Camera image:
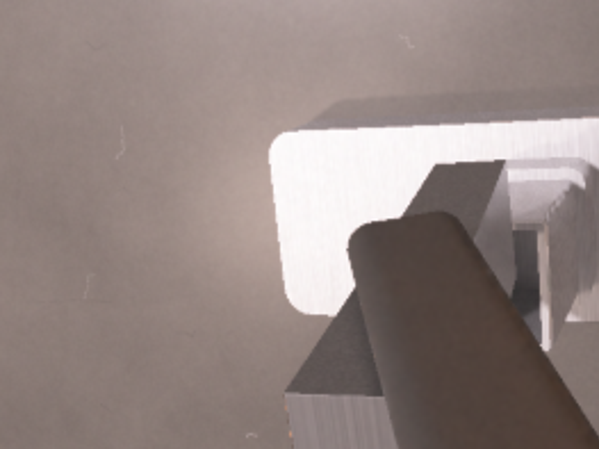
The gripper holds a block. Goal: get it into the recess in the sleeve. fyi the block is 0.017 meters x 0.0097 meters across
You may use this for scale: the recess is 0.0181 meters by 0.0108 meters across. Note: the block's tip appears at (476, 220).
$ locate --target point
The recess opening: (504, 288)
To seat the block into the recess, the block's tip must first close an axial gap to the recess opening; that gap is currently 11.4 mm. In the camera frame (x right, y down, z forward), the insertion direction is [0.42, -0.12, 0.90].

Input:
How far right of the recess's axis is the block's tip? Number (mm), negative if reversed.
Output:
-2.1

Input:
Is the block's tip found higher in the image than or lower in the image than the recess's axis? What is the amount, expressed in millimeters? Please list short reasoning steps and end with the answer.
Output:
Tip at (476, 220), recess at (504, 288)
Gap along the axis ≈ 11.4 mm
Pushed straight in, it lands at (495, 199)
Its miss has a component of 87.1 px up in the image
Scale that way ≈ 6.41 px/mm
Offset = 87.1 / 6.41 = 13.6 mm
So: 13.6 mm higher

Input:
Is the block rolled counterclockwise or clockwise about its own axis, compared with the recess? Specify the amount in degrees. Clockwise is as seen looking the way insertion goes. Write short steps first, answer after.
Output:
Across its tip, its midline runs from (441, 222) to (511, 219)
Matched to the recess, that would run from (441, 222) to (511, 219)
So it's rolled about 0°
So: 0 degrees

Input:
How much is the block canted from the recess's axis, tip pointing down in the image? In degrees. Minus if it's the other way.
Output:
-4

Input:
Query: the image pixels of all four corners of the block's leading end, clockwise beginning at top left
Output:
(435, 163), (506, 159), (516, 277), (447, 279)

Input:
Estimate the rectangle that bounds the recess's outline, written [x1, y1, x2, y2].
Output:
[465, 230, 542, 344]

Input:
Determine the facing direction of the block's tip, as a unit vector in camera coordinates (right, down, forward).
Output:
[0.32, -0.20, 0.93]

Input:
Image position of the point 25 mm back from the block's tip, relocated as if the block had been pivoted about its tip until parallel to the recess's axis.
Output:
(419, 281)
